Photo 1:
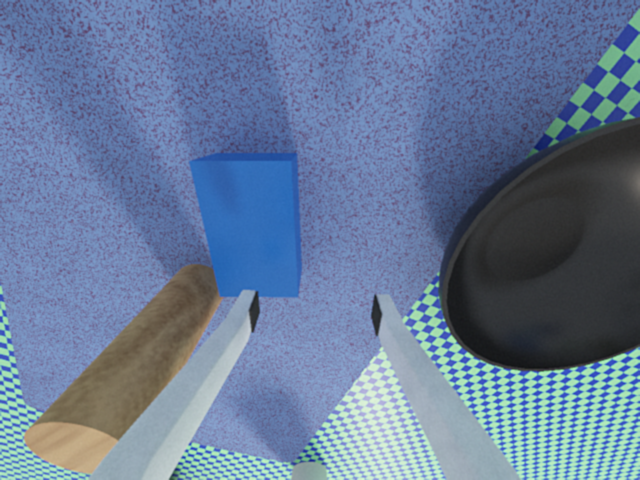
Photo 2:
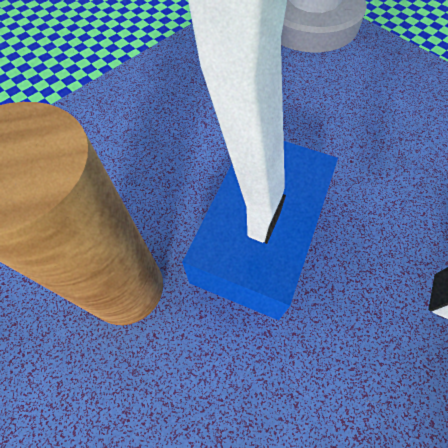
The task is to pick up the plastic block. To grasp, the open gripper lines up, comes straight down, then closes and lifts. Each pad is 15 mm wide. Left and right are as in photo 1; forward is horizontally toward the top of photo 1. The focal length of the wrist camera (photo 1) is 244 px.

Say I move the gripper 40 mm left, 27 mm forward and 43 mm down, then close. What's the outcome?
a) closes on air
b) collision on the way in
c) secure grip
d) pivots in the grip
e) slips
c
